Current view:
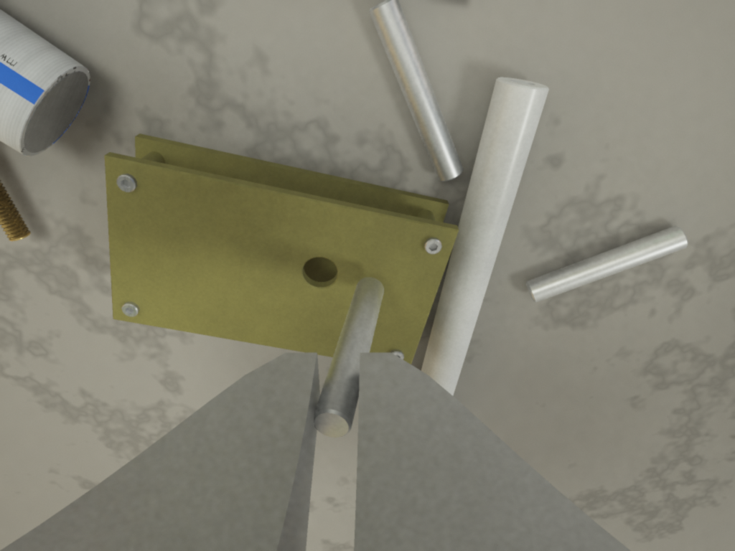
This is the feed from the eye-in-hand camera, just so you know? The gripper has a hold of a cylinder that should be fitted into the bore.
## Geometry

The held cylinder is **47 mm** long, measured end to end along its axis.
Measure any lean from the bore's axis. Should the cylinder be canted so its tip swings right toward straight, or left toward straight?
Left

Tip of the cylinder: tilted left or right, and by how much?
Right by 9°

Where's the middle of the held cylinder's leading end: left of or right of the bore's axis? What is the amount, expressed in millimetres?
13.8 mm right

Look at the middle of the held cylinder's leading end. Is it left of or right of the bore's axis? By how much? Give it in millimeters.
13.8 mm right

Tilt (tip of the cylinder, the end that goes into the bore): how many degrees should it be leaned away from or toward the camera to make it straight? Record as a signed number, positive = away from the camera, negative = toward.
2°

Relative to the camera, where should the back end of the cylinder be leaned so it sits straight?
Toward the camera

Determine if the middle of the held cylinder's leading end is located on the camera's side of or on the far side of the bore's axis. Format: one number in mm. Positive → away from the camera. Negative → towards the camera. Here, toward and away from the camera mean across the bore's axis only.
0.5

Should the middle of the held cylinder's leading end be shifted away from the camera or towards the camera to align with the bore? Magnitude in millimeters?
0.5 mm towards

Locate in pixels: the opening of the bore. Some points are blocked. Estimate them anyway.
(320, 273)

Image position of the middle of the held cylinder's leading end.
(370, 288)

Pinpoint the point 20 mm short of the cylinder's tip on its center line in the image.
(357, 334)

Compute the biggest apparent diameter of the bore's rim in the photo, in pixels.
35

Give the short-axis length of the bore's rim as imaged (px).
30

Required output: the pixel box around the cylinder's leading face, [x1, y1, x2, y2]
[358, 277, 382, 298]

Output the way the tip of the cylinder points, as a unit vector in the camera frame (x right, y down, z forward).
[0.16, -0.52, 0.84]

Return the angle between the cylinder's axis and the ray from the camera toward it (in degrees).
34

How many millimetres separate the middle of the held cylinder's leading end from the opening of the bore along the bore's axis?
5.0 mm

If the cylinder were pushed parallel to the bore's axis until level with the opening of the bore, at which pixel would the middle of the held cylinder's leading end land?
(370, 278)
